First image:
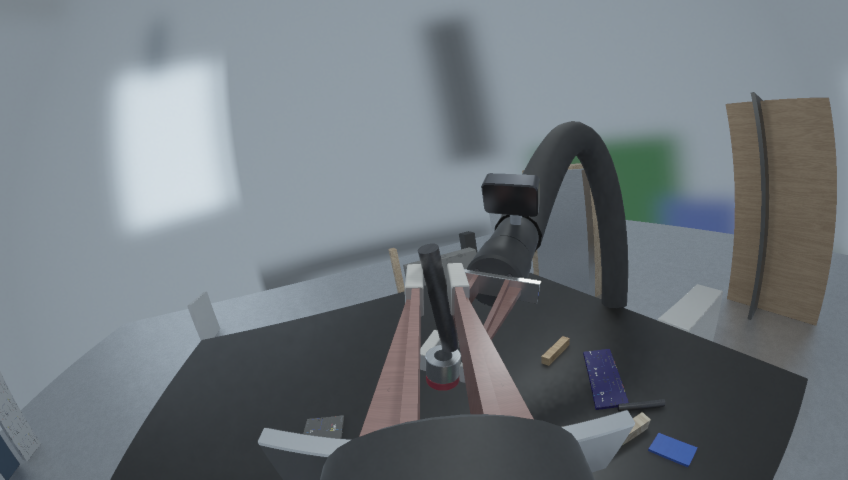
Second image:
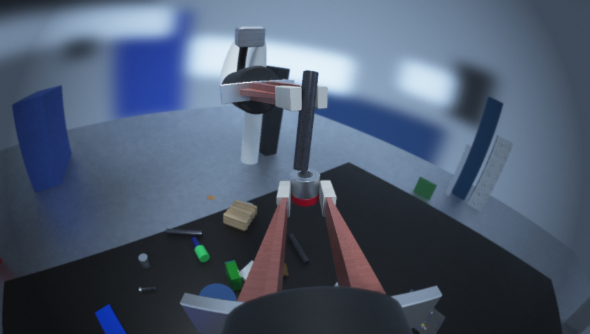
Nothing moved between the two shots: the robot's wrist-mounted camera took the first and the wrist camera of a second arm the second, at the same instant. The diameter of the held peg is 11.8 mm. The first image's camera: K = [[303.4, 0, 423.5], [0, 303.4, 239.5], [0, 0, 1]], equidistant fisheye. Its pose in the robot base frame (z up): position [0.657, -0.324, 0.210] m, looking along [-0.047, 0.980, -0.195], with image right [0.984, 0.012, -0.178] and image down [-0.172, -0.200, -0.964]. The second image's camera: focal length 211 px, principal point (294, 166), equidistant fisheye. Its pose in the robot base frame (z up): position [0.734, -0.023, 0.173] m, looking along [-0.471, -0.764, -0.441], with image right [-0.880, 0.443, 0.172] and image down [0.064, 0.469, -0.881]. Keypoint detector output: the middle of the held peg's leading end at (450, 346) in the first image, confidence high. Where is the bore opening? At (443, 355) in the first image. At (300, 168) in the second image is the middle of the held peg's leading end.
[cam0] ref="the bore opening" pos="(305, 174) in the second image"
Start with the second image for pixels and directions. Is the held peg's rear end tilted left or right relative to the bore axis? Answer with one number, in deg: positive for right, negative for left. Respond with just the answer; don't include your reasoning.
6
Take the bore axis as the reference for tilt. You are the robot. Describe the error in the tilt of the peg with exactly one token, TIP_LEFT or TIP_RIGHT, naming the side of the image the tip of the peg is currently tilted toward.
TIP_LEFT
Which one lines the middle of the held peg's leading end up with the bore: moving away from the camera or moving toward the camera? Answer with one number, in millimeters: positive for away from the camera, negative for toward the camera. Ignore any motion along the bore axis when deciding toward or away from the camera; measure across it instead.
3.5
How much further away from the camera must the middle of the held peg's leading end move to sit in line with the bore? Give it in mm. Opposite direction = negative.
3.5
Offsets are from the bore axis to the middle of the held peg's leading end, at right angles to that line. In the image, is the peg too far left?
Yes
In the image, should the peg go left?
No
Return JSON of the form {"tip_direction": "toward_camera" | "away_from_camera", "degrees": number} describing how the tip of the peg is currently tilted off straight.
{"tip_direction": "toward_camera", "degrees": 11}
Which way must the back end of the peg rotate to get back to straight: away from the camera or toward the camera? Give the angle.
Toward the camera, 11°
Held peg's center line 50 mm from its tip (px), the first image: (436, 286)
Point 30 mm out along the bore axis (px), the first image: (443, 319)
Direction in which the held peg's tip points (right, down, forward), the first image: [0.21, 0.89, 0.40]
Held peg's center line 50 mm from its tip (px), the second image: (307, 104)
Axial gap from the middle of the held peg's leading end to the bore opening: 6.6 mm
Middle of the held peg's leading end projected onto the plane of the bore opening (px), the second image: (300, 176)
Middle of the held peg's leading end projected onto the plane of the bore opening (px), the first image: (450, 353)
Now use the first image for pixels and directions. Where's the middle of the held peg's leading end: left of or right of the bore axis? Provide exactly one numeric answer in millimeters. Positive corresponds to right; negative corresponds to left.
4.8
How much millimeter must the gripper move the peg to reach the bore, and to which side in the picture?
4.8 mm to the left
